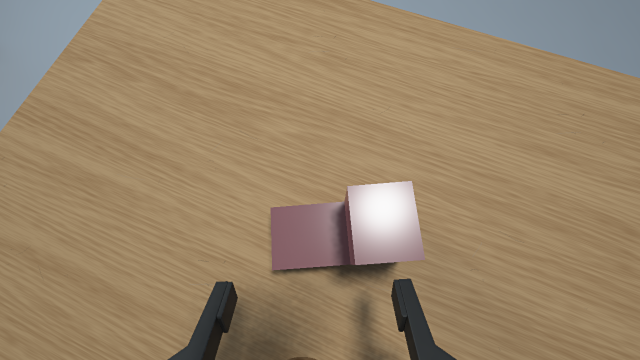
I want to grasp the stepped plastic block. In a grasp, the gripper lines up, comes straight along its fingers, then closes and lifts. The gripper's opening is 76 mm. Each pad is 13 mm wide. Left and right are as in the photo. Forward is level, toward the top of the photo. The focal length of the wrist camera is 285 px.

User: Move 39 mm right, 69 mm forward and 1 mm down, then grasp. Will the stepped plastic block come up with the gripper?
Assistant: No

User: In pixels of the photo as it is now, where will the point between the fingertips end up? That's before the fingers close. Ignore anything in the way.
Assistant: (384, 154)

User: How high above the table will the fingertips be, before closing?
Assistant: 62 mm

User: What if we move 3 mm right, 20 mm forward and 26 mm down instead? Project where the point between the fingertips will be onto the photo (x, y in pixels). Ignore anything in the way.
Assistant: (320, 248)

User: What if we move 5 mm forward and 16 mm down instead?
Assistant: (315, 276)

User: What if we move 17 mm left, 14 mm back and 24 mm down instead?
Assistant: (285, 312)

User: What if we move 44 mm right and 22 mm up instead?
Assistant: (417, 293)

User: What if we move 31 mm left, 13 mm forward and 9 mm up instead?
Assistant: (247, 260)

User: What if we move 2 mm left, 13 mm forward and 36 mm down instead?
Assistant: (313, 260)
